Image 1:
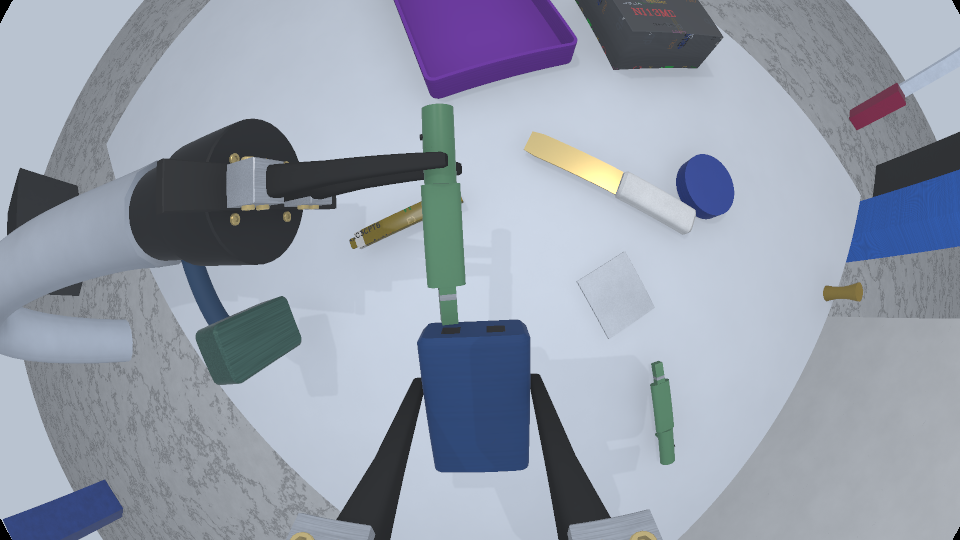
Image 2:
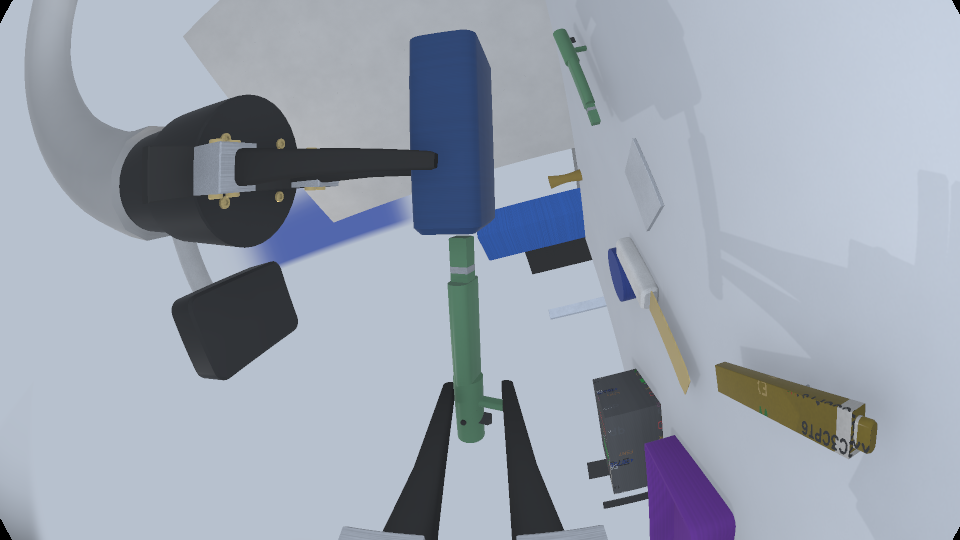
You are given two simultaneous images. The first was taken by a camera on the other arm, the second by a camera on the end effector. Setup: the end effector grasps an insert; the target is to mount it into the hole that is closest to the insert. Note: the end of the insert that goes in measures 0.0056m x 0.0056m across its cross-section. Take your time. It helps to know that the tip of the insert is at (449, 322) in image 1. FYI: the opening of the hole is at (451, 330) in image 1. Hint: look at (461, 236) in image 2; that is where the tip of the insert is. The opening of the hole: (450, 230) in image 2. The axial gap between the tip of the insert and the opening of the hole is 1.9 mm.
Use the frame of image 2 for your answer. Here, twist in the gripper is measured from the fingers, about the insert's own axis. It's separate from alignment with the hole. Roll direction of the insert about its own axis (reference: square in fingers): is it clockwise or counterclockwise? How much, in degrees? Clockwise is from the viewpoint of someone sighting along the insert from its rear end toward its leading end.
21.6 degrees counterclockwise
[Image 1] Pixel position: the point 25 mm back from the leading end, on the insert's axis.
(444, 251)
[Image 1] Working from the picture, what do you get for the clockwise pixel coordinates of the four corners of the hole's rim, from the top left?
(442, 327), (460, 327), (459, 333), (440, 334)
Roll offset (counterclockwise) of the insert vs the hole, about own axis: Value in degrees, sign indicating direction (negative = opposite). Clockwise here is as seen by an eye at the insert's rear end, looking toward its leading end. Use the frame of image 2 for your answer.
12.9
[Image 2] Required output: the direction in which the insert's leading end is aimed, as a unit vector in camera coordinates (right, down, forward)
[-0.03, -0.97, -0.24]
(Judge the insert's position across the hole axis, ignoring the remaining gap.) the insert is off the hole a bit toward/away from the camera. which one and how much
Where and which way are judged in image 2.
toward, 1.6 mm
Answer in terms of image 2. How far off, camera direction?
1.6 mm too close to the camera.
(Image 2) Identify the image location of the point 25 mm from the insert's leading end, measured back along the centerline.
(464, 315)
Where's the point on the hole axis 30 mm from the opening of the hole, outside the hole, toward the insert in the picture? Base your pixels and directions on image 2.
(455, 323)
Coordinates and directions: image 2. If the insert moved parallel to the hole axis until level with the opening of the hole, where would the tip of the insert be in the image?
(461, 230)
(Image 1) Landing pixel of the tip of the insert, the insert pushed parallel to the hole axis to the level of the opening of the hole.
(449, 327)
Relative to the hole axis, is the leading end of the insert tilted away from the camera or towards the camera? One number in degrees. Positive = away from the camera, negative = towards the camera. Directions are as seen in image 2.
0.0
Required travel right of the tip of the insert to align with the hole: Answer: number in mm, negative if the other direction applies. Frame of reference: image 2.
-3.2
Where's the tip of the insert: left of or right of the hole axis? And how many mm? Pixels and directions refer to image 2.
3.2 mm right
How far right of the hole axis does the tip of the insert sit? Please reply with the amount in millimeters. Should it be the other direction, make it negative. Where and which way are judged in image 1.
-0.3
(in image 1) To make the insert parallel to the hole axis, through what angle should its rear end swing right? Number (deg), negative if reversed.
0.0
